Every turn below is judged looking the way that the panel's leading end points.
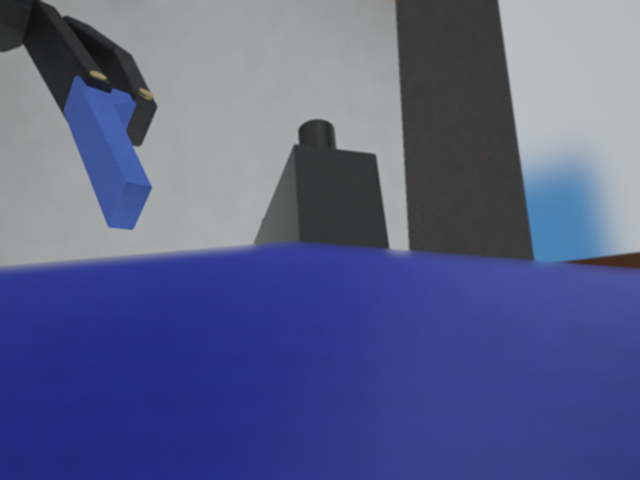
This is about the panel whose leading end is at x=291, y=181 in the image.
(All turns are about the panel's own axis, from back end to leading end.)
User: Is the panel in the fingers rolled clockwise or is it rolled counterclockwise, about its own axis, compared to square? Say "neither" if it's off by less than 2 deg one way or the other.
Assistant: clockwise
